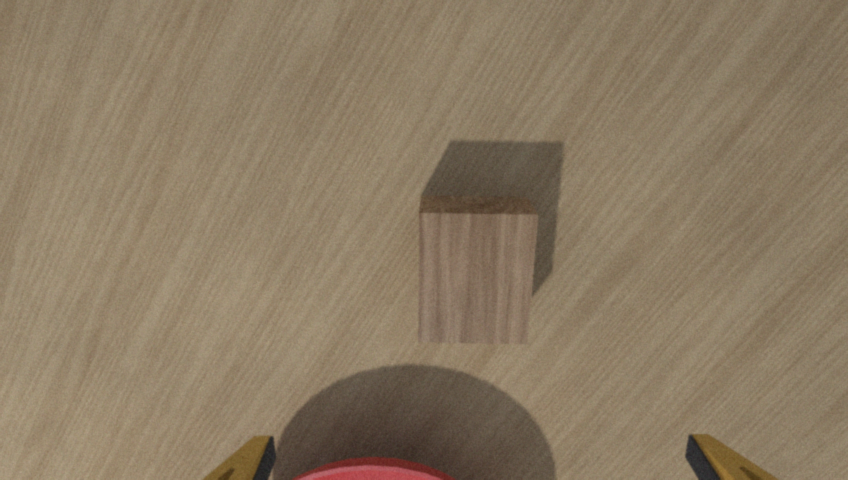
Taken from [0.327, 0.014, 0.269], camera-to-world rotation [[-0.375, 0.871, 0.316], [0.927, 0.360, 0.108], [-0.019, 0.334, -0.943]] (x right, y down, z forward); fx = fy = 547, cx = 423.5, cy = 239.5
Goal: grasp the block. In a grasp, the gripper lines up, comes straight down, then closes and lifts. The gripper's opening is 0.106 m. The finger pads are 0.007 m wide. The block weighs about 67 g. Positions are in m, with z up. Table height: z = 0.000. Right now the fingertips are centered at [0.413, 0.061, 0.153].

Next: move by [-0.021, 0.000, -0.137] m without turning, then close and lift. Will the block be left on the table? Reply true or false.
false

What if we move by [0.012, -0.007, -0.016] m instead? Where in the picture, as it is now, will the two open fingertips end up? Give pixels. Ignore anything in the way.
[254, 432] and [618, 431]

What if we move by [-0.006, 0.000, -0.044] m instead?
[316, 342] and [637, 339]

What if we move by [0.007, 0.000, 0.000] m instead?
[267, 466] and [672, 465]

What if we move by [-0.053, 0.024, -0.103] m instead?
[437, 197] and [697, 193]

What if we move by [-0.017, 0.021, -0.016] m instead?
[378, 385] and [759, 382]

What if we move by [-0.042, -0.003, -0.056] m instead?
[347, 233] and [670, 228]
